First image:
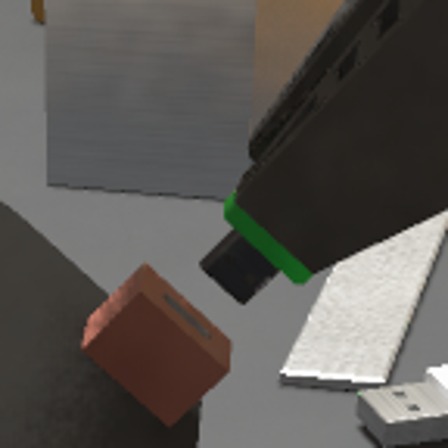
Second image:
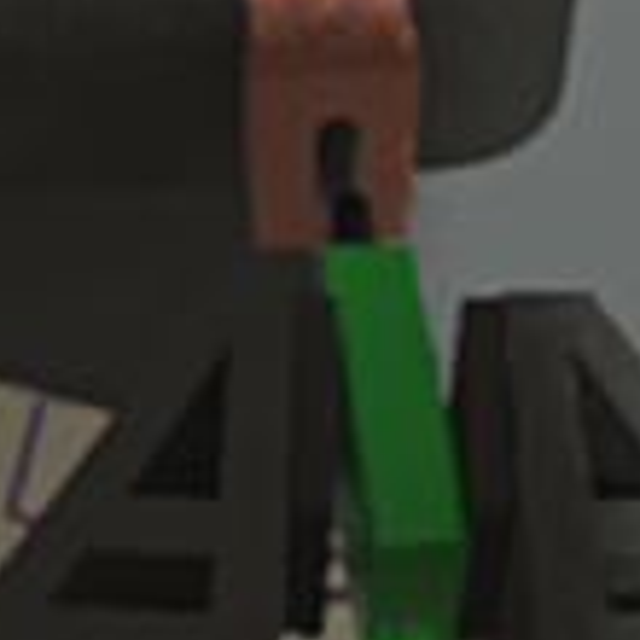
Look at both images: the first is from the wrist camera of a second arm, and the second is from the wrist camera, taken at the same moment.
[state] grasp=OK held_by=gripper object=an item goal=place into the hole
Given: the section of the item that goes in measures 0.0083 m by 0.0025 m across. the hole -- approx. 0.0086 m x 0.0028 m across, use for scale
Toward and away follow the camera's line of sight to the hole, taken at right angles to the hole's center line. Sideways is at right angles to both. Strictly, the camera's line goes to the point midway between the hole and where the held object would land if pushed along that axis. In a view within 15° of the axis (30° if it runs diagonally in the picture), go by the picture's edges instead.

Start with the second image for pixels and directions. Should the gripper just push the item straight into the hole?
Yes. It's lined up and straight, so guide it straight in.
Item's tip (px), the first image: (221, 284)
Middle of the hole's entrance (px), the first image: (187, 316)
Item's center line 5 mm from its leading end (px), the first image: (249, 256)
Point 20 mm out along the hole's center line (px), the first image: (301, 207)
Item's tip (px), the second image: (347, 232)
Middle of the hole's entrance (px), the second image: (336, 163)
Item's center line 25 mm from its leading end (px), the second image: (405, 564)
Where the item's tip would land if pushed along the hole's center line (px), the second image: (336, 163)
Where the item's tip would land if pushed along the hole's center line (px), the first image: (187, 316)
